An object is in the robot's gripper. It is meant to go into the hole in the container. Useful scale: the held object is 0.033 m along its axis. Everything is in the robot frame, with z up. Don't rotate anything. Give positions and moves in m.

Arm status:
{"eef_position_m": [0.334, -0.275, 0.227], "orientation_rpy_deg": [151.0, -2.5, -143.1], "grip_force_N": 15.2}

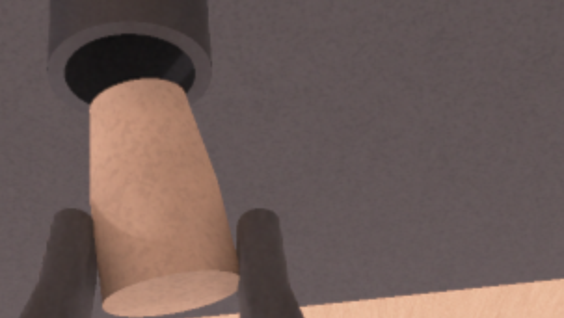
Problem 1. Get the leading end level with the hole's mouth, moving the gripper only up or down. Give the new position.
[0.334, -0.275, 0.225]
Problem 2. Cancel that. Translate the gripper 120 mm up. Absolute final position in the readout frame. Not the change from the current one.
[0.334, -0.275, 0.347]
